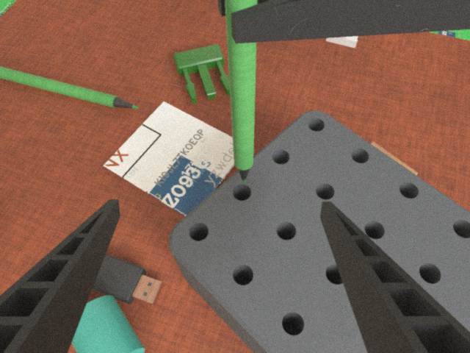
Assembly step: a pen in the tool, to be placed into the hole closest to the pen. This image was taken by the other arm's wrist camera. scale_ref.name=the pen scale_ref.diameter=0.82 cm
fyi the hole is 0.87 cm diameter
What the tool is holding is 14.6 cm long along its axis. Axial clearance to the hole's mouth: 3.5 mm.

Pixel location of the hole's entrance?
(241, 192)
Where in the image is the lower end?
(243, 182)
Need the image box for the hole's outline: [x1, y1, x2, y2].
[232, 184, 251, 200]
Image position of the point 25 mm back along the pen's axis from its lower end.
(243, 152)
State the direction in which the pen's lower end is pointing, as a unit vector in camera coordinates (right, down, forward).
[0.03, 0.50, 0.87]
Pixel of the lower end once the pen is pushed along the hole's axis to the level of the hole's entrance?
(243, 185)
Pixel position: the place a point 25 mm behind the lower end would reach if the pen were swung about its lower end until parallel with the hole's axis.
(243, 152)
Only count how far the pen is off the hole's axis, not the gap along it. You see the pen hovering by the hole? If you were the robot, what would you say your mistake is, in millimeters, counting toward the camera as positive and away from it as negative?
-4 mm
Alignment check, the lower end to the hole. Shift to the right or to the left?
Left
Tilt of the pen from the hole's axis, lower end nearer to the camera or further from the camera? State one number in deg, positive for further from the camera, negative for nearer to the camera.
0
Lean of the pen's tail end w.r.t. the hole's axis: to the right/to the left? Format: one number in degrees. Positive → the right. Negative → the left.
0
